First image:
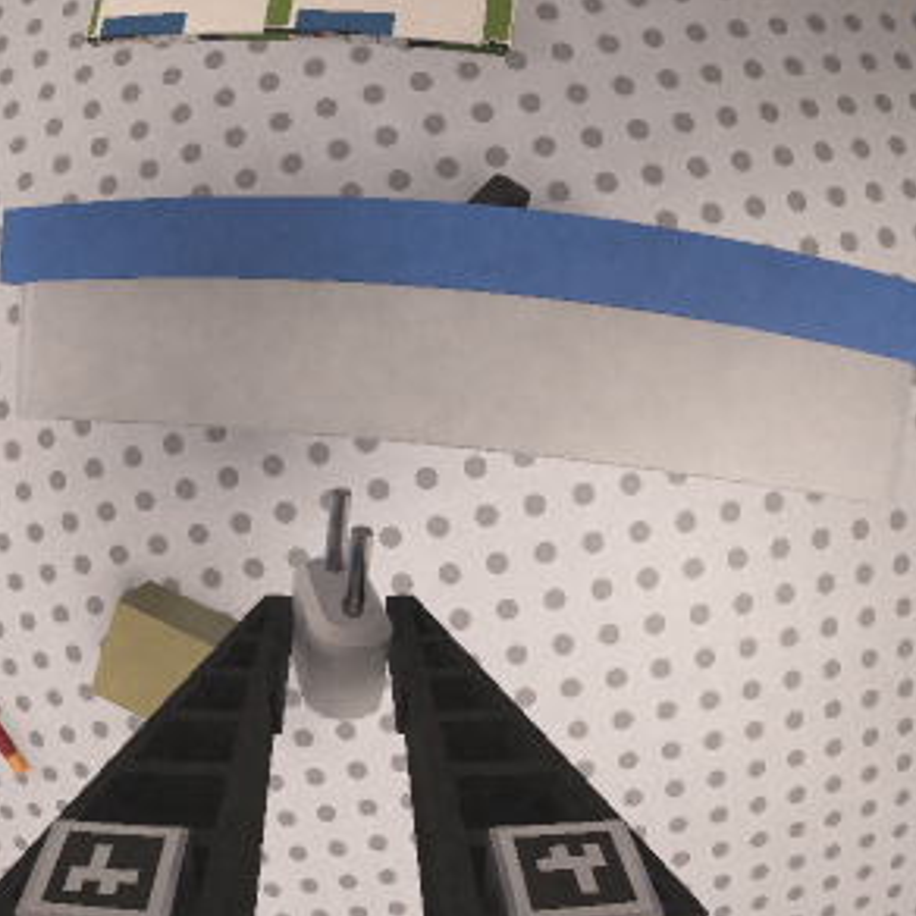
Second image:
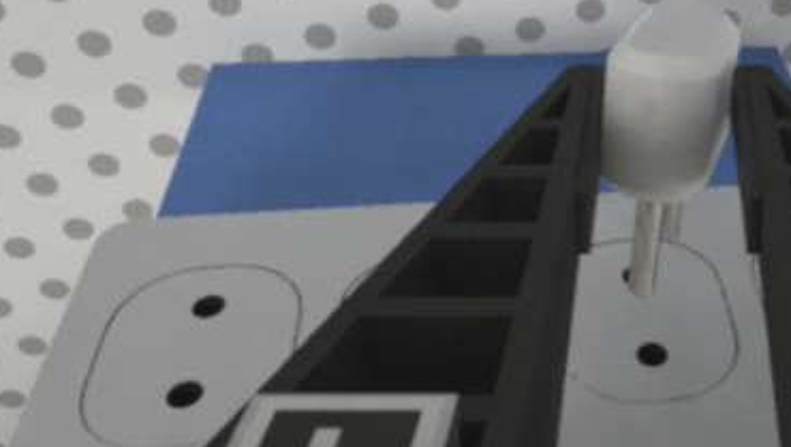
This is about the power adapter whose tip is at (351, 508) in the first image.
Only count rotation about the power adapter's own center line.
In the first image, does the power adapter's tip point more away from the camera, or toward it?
Toward
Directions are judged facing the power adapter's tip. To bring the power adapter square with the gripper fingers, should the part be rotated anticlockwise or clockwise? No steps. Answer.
Clockwise
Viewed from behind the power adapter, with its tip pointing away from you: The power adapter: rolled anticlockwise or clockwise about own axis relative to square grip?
Clockwise
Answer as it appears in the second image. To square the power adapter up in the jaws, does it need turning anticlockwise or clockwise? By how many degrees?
Anticlockwise, 12 degrees
